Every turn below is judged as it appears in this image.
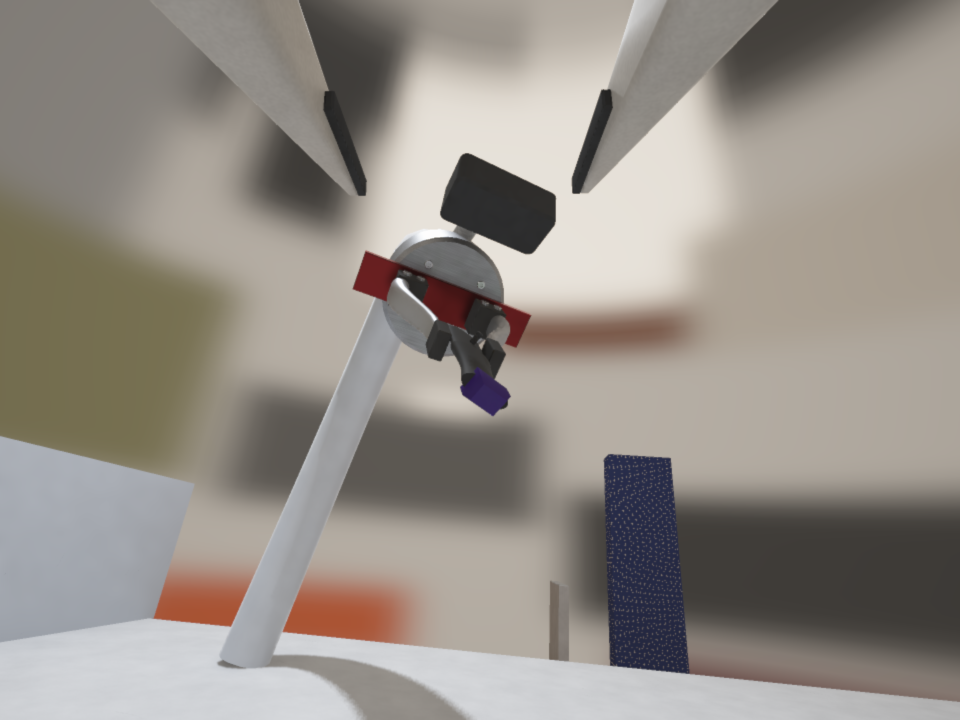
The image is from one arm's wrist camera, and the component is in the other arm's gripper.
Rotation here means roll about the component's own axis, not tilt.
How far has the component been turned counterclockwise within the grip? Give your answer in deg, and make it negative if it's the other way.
-17

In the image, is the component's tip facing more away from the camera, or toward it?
Toward
